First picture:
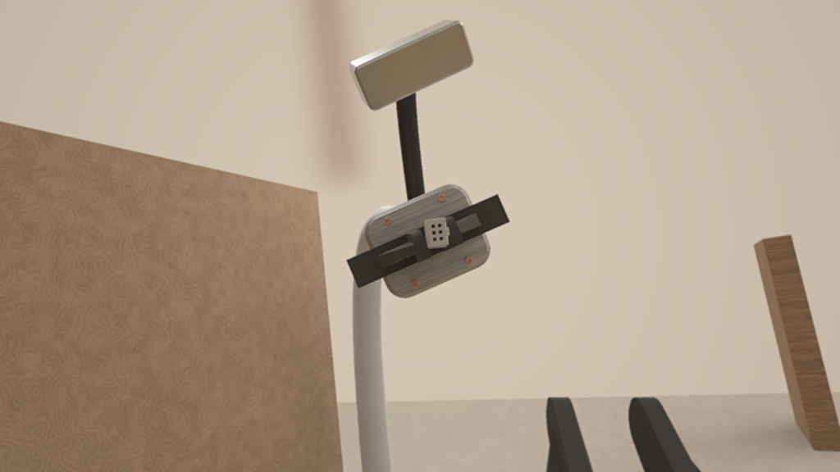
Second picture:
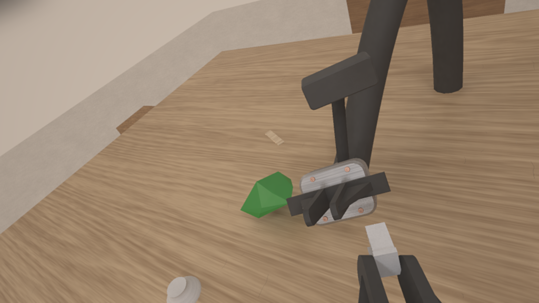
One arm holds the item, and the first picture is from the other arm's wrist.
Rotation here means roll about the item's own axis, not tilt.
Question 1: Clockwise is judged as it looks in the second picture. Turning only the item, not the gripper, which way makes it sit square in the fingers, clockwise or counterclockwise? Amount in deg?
Clockwise, 17 degrees
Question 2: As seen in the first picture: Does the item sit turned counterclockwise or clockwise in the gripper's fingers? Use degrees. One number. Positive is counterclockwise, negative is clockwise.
-17
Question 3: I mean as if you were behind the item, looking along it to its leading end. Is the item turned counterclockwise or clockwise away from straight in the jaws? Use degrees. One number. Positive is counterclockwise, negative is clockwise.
17
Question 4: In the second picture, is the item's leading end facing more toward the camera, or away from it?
Away
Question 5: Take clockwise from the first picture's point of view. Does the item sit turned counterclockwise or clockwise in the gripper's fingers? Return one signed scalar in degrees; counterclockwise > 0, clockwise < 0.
-17
